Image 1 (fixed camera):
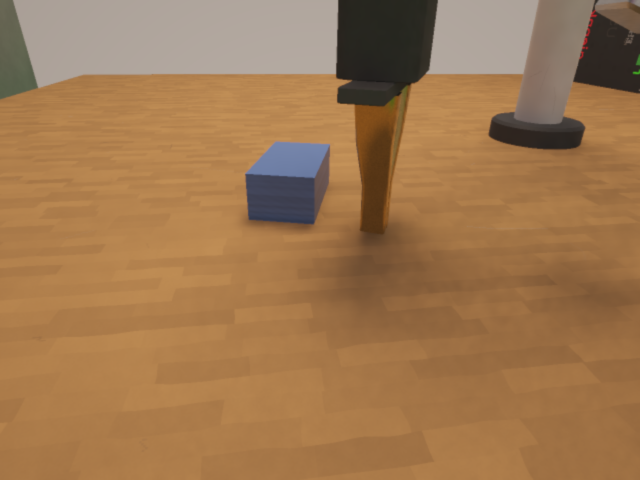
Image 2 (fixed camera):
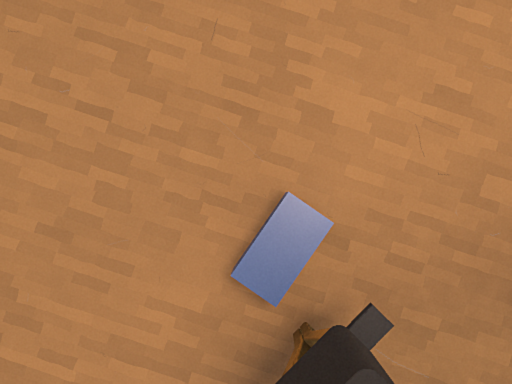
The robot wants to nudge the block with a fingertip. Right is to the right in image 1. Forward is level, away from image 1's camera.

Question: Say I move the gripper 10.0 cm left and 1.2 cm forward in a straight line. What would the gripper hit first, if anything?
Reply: The block
